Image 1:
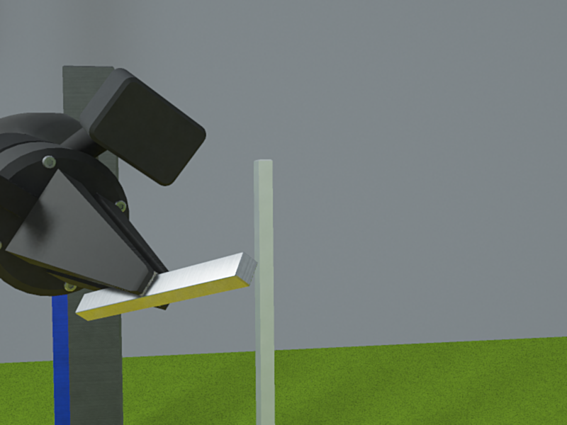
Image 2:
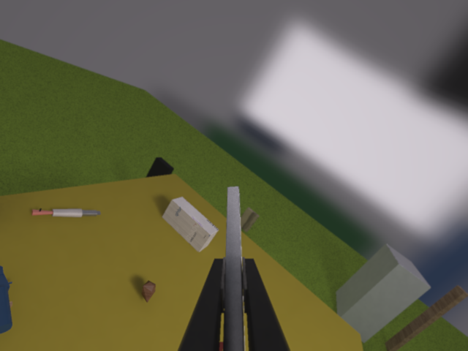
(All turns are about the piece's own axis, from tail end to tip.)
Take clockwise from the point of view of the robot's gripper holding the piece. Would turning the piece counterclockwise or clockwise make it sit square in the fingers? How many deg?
clockwise, 4 degrees

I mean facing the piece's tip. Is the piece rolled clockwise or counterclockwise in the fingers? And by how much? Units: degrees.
clockwise, 4 degrees

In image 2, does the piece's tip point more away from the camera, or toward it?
away
